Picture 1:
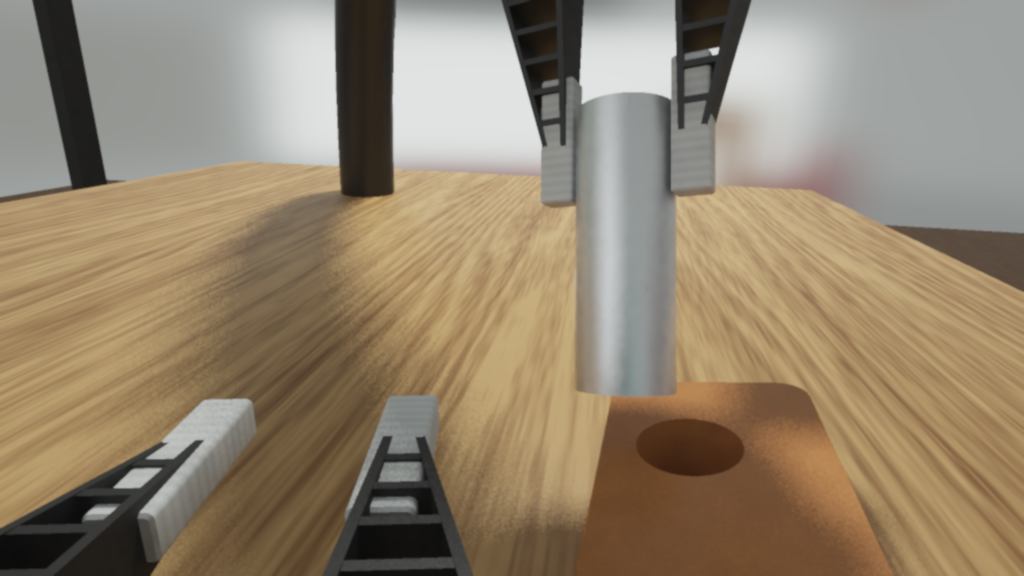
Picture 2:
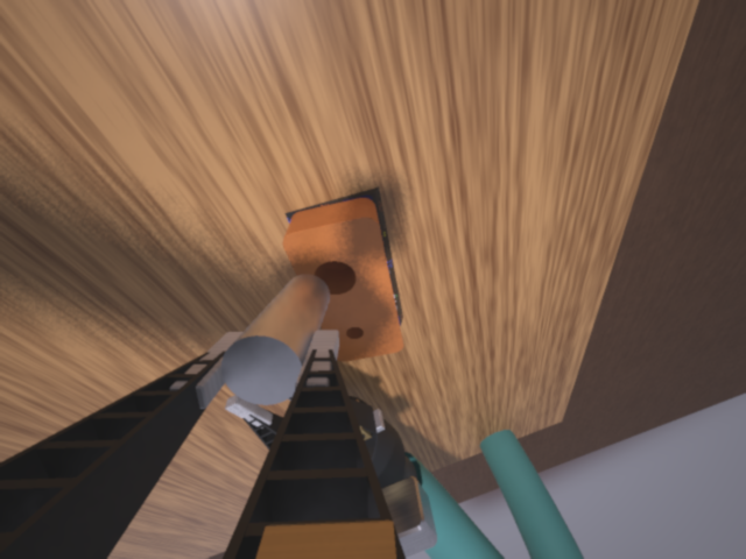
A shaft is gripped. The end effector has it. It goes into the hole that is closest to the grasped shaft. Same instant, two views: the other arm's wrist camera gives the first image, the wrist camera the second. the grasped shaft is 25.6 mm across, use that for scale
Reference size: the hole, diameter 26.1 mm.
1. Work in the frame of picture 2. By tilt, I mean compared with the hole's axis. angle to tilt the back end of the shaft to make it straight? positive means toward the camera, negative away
-20°
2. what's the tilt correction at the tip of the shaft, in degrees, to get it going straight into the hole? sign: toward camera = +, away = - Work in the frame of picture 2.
+20°
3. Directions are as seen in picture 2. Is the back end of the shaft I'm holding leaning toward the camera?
Yes.
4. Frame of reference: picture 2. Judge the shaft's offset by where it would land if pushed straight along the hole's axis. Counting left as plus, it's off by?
15 mm
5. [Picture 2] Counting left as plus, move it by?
-15 mm
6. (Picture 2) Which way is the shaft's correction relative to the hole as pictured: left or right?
Right
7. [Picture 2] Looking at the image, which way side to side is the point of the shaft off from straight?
Right
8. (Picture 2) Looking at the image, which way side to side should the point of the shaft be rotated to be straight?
Left
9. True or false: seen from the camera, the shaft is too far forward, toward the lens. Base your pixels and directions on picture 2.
False
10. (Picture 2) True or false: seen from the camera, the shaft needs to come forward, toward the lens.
True
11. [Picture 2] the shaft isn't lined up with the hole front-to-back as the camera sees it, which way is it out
back, away from the camera
